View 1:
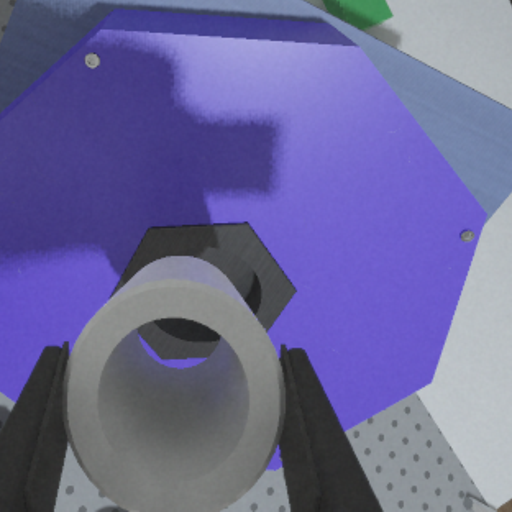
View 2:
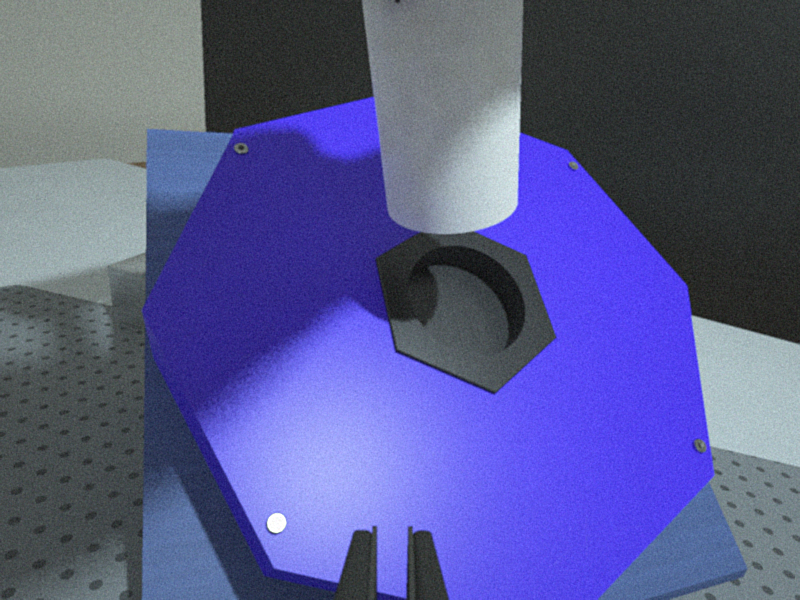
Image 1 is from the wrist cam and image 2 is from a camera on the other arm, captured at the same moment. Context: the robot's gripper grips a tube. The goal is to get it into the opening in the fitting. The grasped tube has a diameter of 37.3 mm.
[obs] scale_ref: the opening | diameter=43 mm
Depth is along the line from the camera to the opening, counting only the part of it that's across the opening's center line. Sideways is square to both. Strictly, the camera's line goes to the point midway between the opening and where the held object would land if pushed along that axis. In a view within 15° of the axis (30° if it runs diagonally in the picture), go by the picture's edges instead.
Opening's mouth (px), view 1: (202, 296)
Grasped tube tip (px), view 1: (179, 321)
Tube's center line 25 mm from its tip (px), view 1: (178, 340)
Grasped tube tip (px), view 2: (451, 202)
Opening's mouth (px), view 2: (468, 297)
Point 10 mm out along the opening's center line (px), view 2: (480, 282)
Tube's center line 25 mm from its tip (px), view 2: (447, 116)
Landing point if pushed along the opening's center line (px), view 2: (416, 264)
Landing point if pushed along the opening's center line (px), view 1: (180, 252)
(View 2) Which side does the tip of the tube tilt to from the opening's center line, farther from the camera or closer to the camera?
Closer
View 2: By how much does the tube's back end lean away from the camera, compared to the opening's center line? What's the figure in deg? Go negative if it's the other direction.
12
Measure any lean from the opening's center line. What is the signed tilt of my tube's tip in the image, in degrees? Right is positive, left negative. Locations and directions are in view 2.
31°
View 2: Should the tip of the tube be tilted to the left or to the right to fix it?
The tip should be tilted to the left.
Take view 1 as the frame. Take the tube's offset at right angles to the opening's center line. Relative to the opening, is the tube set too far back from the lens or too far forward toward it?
Too far forward toward the lens, 20 mm.
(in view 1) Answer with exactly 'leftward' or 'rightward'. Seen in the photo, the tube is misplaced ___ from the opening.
leftward
